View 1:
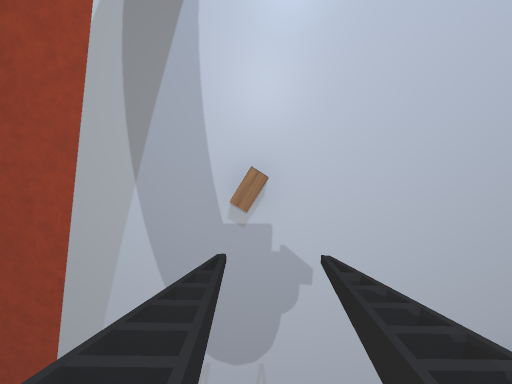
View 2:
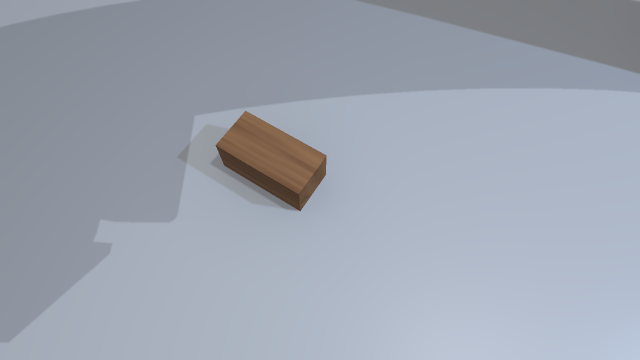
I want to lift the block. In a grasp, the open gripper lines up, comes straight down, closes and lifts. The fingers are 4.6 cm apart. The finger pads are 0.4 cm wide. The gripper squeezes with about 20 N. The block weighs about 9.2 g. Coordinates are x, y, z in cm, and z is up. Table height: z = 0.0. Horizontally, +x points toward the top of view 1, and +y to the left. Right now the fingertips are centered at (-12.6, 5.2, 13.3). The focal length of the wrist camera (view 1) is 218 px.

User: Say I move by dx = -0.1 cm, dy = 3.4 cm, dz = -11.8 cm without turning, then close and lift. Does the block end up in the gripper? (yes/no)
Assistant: no

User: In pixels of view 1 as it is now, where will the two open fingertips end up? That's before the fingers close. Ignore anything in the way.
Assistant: (207, 204) and (252, 205)

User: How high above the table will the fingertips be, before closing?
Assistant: 1.5 cm
